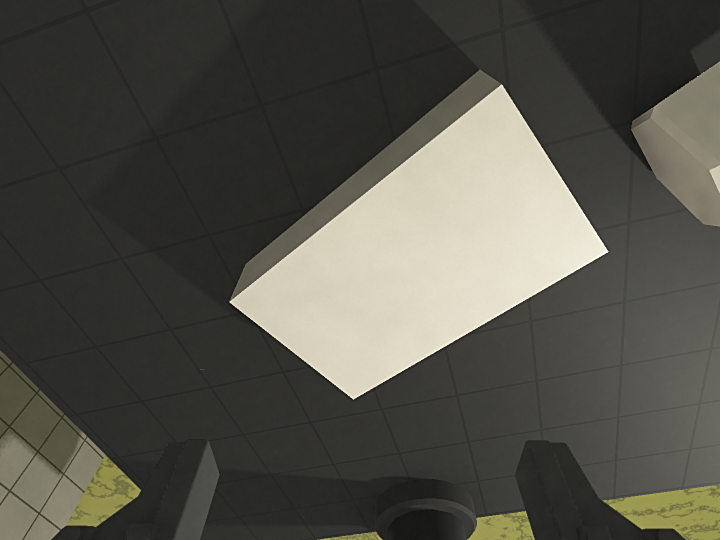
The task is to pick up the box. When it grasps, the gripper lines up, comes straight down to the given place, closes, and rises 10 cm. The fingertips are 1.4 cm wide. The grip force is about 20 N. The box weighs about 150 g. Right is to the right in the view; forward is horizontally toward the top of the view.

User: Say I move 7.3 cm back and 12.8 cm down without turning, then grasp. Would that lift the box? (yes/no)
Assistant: no

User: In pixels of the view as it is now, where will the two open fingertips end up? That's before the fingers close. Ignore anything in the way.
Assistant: (297, 340) and (433, 340)

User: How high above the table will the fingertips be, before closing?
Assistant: 1.4 cm

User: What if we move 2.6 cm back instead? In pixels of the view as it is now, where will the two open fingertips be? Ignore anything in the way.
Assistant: (230, 507) and (502, 509)

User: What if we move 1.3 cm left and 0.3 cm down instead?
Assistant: (170, 447) and (468, 448)
